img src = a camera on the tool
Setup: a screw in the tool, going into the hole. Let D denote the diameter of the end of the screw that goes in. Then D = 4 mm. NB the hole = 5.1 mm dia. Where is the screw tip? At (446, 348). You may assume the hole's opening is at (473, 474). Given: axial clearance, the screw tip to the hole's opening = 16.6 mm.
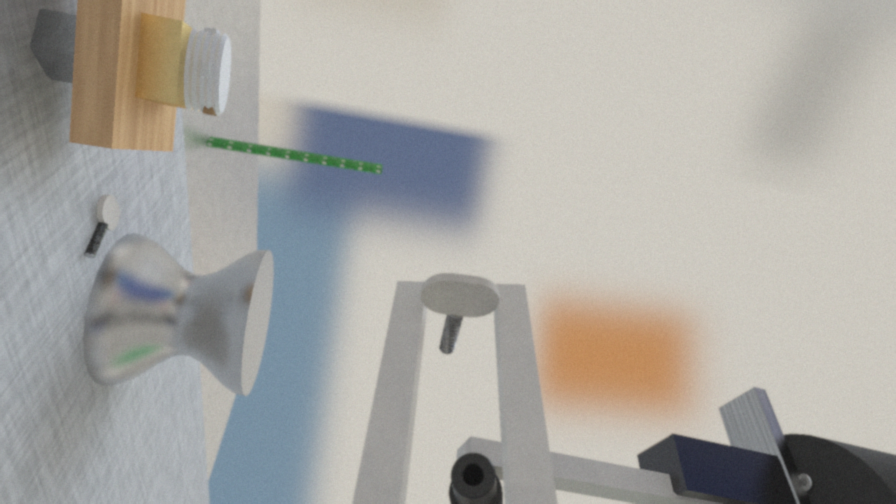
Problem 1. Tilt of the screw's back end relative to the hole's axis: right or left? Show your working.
Tip at (446, 348)
20 mm back along its center line: (459, 298)
If it were straight, that would be at (438, 298)
The difference has a component of 20.7 px right
At about 4.56 px/mm, that's 20.7 / 4.56 = 4.5 mm
Its back end leans asin(4.5 / 20) = 13° that way, so its tip points left
=> Right

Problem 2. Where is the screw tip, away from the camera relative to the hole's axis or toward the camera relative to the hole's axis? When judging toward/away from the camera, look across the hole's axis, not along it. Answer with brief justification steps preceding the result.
Tip at (446, 348), hole at (473, 474)
Gap along the axis ≈ 16.6 mm
Pushed straight in, it lands at (452, 381)
Its miss has a component of 95.0 px away from the camera
Scale that way ≈ 3.78 px/mm
Offset = 95.0 / 3.78 = 25.1 mm
=> Away
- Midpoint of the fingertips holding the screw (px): (460, 295)
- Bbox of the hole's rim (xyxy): [462, 463, 483, 485]
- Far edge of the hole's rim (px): (471, 463)
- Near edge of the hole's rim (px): (474, 485)
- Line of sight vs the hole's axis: 20 degrees
